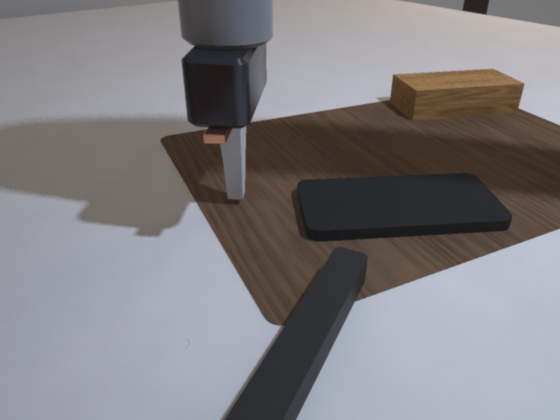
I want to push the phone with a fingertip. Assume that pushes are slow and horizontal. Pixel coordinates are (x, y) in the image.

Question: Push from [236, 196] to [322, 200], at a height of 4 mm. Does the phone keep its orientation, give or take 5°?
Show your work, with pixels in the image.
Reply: In the image, it goes mostly right.
The center of mass is at [399, 203].
The push's line passes through the center of mass.
Pushing right, through the center of mass, slides it with almost no turn.
Answer: Yes
